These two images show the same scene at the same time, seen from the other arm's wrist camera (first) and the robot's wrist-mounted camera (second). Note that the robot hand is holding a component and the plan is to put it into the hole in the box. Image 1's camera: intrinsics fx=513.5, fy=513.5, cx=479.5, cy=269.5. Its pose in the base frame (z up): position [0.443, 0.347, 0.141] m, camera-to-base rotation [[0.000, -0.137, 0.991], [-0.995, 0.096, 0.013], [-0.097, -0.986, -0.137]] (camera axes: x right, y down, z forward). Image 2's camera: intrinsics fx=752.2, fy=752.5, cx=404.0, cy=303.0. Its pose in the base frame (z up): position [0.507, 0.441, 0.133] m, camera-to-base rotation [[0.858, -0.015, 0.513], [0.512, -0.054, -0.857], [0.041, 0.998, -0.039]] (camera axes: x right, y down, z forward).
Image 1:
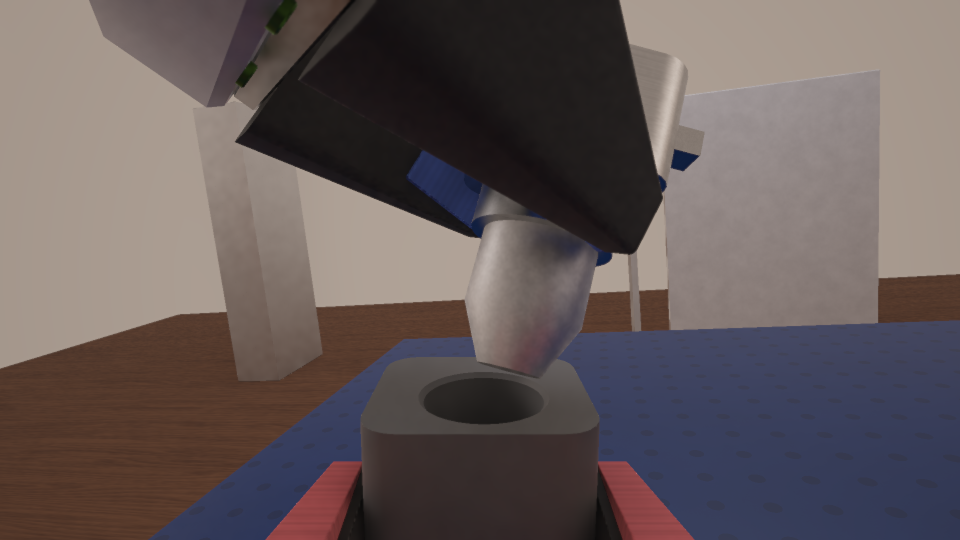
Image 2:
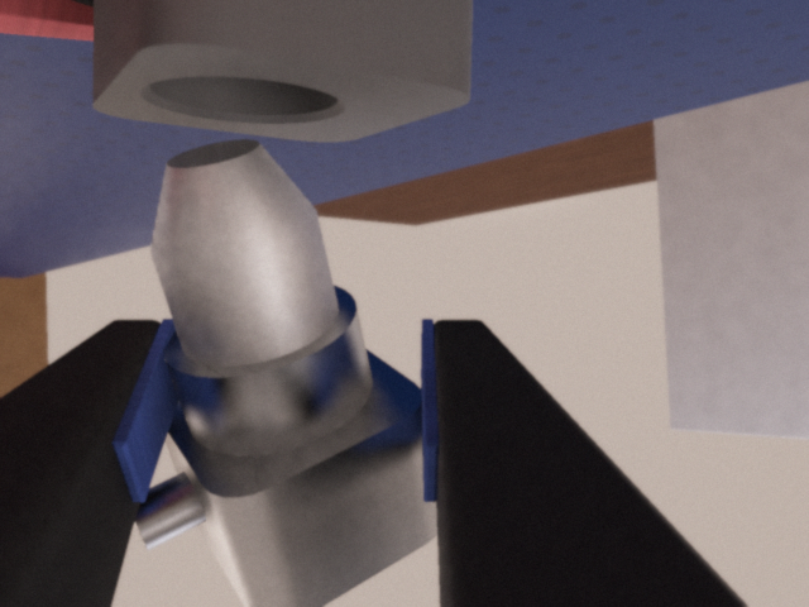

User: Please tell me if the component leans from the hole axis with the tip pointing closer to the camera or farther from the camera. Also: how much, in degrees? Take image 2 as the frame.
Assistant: closer, 22 degrees
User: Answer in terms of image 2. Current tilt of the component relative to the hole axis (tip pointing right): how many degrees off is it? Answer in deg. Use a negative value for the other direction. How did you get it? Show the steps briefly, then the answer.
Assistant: Tip at (213, 153)
50 mm back along its center line: (297, 455)
If it were straight, that would be at (207, 528)
The difference has a component of 93.6 px right
At about 6.92 px/mm, that's 93.6 / 6.92 = 13.5 mm
Its rear end leans asin(13.5 / 50) = 16° that way, so its tip points left
Answer: -16
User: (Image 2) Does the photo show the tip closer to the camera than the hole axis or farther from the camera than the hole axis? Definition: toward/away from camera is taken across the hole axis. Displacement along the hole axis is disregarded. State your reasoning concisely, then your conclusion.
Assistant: Image 2: tip at (213, 153), hole at (245, 103)
Image 1: tip at (508, 370), hole at (483, 394)
Let g be the gap along the axis, d the offset away from image 2's camera, and s the offset to the right in image 2
s ≈ -3.9 mm
In image 2 it looks 6.6 mm out along the axis: 0.98 g + 0.21 d = 6.6
In image 1 it looks 4.7 mm across the axis (right is positive): 0.95 d - 0.31 s = 4.7
Solving: g = 5.9 mm, d = 3.7 mm
Answer: farther
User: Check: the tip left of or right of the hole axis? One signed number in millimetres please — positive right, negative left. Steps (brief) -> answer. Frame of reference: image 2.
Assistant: Tip at (213, 153), hole at (245, 103)
Gap along the axis ≈ 6.0 mm
Pushed straight in, it lands at (214, 106)
Its miss has a component of 31.2 px left
Scale that way ≈ 7.94 px/mm
Offset = 31.2 / 7.94 = 3.9 mm
Answer: -3.9
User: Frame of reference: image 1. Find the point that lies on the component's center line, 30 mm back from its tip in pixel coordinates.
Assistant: (544, 224)
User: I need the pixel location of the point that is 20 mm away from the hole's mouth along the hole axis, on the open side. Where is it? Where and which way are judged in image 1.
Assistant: (483, 294)
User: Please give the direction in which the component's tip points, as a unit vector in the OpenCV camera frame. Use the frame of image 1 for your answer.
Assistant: [-0.26, 0.94, -0.22]
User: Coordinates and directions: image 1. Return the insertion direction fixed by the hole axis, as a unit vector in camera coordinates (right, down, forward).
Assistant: [0.00, 0.99, 0.16]
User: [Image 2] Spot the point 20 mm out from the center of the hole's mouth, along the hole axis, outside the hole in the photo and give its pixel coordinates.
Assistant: (242, 259)
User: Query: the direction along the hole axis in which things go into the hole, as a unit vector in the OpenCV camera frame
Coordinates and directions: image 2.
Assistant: [0.03, -1.00, -0.03]
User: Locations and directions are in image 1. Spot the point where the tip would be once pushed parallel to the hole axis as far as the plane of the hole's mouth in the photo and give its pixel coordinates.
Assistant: (508, 400)
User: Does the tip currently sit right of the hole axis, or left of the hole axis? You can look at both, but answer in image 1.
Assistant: right
